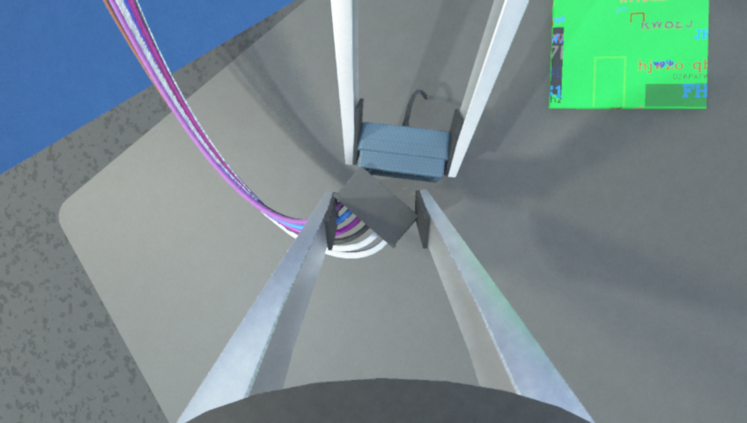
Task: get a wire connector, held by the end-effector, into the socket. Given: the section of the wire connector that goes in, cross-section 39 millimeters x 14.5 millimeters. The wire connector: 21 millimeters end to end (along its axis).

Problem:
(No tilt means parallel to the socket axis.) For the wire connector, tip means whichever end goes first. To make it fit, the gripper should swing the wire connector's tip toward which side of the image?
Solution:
Left
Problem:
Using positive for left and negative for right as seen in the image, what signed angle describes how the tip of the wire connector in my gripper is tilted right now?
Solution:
-34°
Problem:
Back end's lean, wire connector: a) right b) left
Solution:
b
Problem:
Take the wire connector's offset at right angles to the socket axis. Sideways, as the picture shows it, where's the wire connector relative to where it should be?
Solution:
Too far left
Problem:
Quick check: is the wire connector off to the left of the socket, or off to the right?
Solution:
It's off to the left.
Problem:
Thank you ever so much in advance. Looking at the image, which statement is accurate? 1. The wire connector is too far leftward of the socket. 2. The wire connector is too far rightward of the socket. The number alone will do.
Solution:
1
